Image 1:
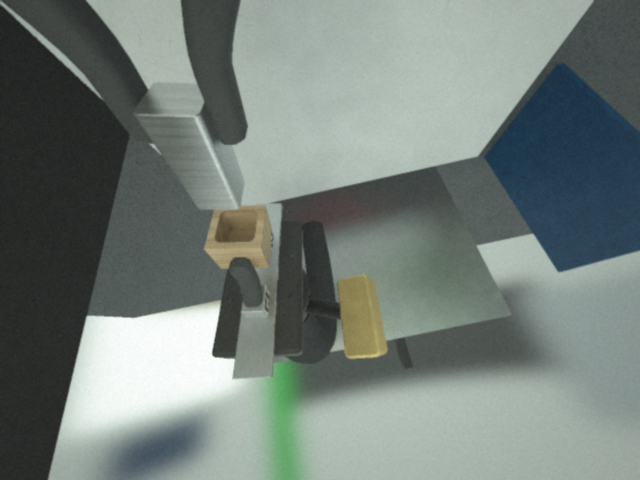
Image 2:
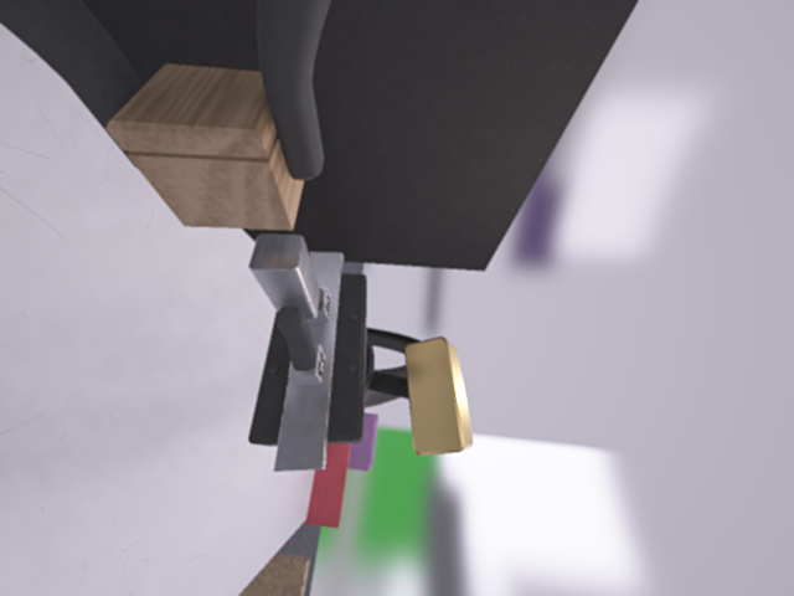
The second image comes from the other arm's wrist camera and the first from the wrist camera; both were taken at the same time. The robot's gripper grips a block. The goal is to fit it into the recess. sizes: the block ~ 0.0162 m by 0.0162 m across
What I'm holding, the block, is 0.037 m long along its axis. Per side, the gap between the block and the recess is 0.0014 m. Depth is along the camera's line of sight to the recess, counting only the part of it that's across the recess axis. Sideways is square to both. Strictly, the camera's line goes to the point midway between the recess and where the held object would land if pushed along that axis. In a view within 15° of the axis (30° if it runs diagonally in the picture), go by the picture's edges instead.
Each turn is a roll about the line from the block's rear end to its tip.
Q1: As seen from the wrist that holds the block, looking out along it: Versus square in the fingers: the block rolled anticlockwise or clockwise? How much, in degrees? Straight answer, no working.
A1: 0 degrees
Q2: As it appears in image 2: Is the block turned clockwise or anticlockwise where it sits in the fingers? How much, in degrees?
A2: 0 degrees
